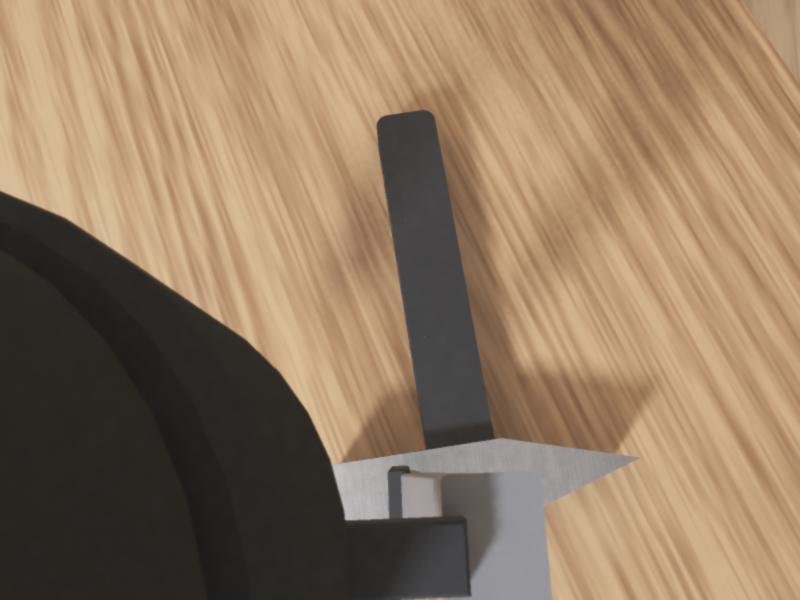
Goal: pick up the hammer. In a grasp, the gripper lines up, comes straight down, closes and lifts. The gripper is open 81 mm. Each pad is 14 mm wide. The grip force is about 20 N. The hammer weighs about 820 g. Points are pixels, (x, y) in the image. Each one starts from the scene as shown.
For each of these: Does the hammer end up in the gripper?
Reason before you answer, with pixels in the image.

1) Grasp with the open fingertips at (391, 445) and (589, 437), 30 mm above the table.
Way in: a finger hits the hammer at (593, 451).
Answer: No.

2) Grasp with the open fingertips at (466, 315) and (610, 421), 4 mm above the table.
Way in: a finger hits the hammer at (457, 319).
Answer: No.
